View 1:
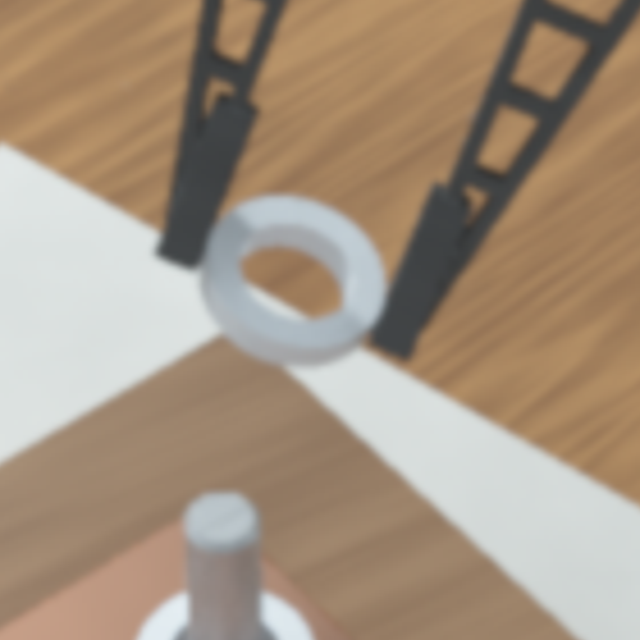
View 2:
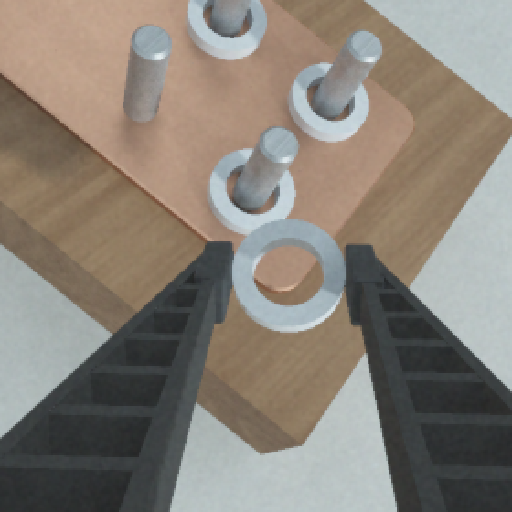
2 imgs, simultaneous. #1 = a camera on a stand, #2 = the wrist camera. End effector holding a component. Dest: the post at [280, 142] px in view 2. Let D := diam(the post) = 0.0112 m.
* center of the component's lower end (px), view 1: [287, 293]
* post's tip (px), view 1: [222, 517]
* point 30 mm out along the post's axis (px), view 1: [219, 377]
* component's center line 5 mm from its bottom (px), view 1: [295, 273]
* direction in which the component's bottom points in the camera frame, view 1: [-0.29, 0.45, 0.85]
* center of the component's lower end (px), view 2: [288, 278]
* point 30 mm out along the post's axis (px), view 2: [312, 87]
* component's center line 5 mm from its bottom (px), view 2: [288, 271]
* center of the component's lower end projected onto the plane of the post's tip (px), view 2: [282, 284]
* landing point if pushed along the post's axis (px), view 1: [287, 319]
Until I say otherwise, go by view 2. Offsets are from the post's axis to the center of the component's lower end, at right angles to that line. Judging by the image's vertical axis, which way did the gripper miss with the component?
Down
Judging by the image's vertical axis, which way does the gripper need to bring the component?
Up
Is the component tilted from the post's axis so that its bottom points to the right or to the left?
right
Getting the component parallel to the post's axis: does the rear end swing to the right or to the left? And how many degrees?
right, 15°
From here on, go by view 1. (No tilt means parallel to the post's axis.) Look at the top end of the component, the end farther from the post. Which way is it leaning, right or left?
Right
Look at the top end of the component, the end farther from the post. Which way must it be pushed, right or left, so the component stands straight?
Left
